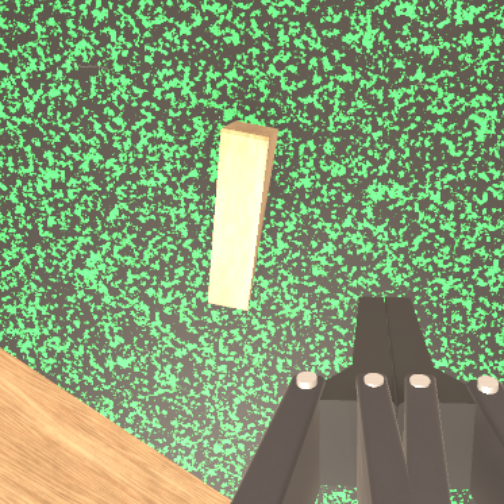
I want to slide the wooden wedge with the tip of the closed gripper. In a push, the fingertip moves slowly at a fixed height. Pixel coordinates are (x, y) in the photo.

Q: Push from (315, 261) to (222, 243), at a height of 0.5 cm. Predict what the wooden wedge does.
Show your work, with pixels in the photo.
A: In the photo, it goes mostly left.
The center of mass is at (242, 198).
The push's line passes below the center of mass.
Pushing left, below the center of mass, turns it clockwise.
Answer: It slides, and turns clockwise by about 35° (seen from above).
